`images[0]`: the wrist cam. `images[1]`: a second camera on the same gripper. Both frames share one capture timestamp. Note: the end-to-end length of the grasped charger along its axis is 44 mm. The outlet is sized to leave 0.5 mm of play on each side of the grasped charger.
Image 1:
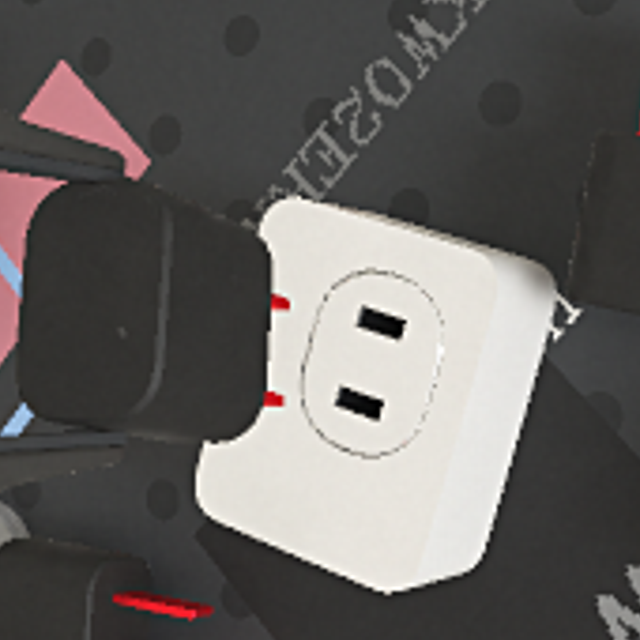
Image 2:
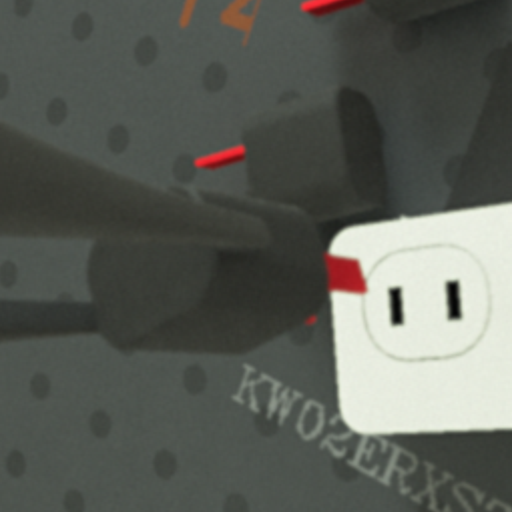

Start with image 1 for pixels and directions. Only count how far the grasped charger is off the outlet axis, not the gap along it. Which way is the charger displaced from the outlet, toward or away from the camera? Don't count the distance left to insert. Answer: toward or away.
toward
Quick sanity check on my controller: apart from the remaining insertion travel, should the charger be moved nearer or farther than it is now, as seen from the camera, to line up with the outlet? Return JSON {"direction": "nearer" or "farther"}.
{"direction": "farther"}
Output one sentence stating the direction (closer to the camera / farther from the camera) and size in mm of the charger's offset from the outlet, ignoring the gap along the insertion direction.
The charger is 2 mm closer to the camera.
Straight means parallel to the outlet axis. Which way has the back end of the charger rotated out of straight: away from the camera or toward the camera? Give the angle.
Toward the camera, 6.0°
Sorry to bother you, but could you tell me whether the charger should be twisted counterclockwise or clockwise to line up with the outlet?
Clockwise
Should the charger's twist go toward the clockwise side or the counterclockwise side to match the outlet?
clockwise
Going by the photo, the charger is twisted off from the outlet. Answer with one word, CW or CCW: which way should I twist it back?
CW
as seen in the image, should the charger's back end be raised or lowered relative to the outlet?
it should be lowered.
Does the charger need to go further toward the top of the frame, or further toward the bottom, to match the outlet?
Further toward the bottom
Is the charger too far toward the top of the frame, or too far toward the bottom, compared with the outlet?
Too far toward the top
